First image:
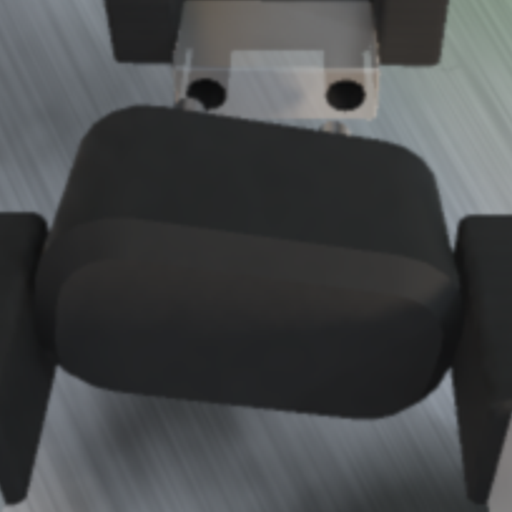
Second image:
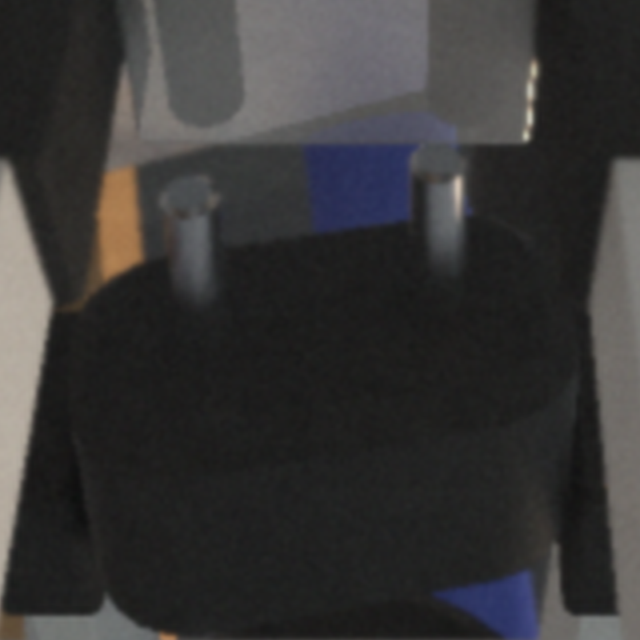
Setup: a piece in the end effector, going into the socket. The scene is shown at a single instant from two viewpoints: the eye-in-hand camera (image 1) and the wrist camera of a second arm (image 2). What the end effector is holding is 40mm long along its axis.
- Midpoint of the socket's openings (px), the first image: [276, 95]
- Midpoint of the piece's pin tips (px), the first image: [261, 121]
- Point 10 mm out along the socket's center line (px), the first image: [274, 144]
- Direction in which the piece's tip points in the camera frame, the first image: [-0.03, -0.55, 0.84]
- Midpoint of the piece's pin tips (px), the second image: [315, 175]
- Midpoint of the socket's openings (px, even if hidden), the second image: [335, 96]
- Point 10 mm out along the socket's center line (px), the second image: [339, 179]
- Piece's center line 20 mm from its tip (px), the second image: [324, 352]
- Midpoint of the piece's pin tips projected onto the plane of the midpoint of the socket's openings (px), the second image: [311, 113]
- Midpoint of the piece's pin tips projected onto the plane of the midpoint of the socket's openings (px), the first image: [263, 86]

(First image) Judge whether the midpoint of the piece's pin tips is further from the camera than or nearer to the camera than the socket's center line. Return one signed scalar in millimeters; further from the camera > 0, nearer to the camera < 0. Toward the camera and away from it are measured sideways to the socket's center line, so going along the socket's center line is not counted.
-1

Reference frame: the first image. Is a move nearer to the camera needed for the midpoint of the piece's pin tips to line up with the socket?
No

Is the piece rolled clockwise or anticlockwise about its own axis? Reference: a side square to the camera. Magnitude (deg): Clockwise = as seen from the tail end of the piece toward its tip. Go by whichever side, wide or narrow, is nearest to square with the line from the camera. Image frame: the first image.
6.7 deg clockwise

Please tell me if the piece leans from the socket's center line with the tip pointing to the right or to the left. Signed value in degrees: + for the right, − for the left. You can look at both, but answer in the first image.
-0.2

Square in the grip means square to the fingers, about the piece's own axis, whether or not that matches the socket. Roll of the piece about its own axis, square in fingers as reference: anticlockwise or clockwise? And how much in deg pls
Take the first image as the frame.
10.1 deg clockwise

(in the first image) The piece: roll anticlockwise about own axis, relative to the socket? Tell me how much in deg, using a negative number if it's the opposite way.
-10.2

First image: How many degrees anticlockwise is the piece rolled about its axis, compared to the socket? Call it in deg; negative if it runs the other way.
-10.2

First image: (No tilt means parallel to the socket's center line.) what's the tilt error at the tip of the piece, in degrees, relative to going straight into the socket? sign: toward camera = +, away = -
-9.0°

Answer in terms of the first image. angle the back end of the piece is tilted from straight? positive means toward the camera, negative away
+9.0°
